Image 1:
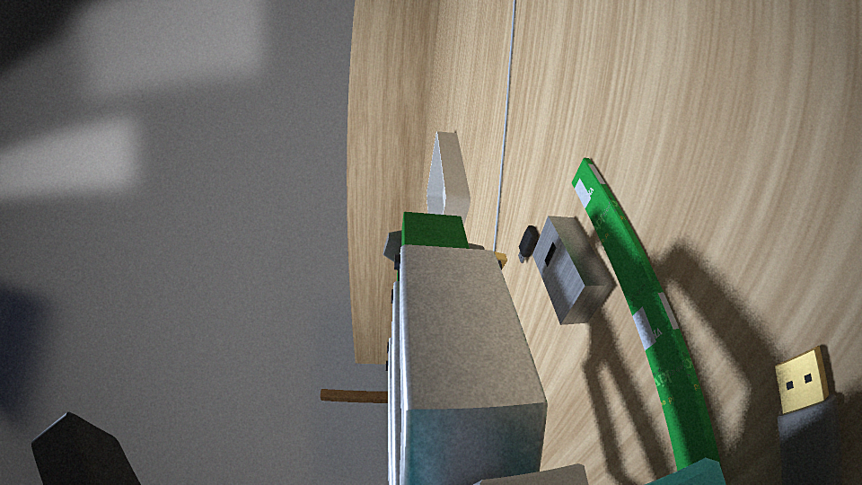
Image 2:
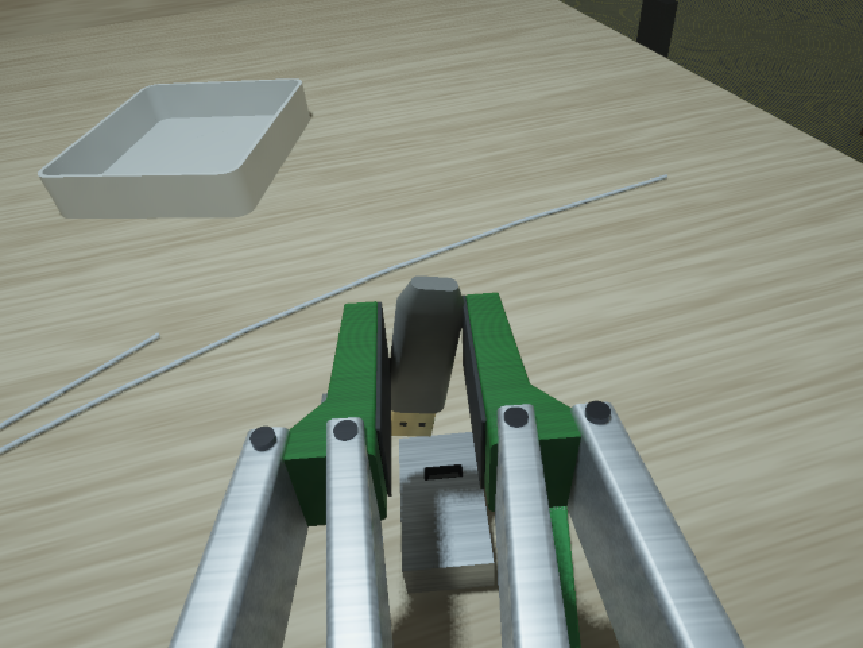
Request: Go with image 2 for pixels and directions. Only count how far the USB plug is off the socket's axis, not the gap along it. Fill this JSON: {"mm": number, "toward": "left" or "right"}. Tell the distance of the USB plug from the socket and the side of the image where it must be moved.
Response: {"mm": 8.2, "toward": "right"}
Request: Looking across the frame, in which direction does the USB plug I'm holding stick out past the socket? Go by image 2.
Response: To the left.
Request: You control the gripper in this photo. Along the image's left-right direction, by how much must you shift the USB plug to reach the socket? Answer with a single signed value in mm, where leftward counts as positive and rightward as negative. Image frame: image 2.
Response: -8.2 mm
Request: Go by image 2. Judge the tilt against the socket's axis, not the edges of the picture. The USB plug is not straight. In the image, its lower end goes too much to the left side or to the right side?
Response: left
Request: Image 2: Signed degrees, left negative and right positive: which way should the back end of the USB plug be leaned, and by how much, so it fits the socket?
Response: -12°
